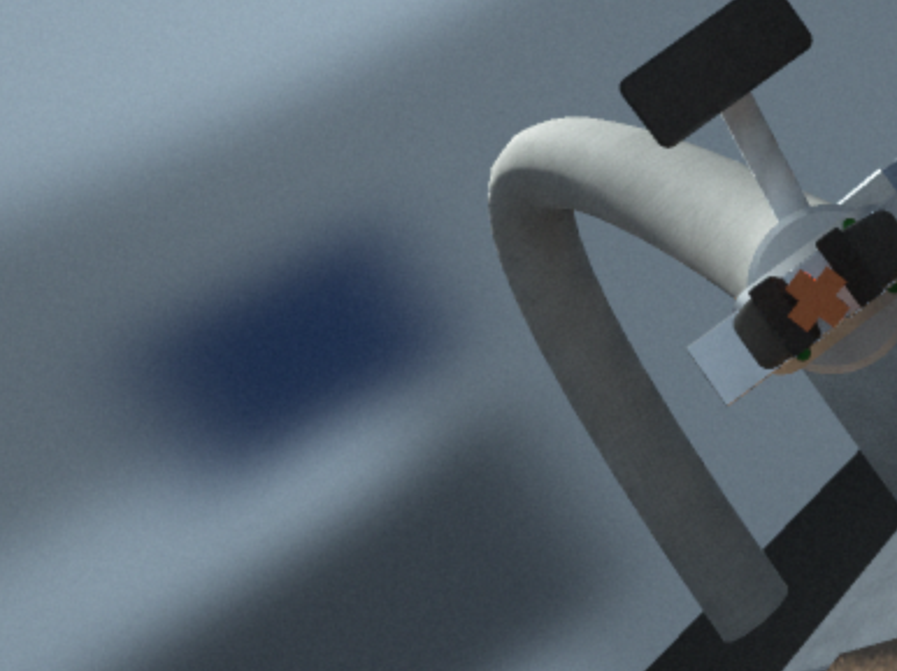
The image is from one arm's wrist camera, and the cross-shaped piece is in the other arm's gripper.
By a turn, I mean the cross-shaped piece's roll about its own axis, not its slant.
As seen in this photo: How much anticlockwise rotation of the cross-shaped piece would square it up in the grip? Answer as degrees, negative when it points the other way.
-16
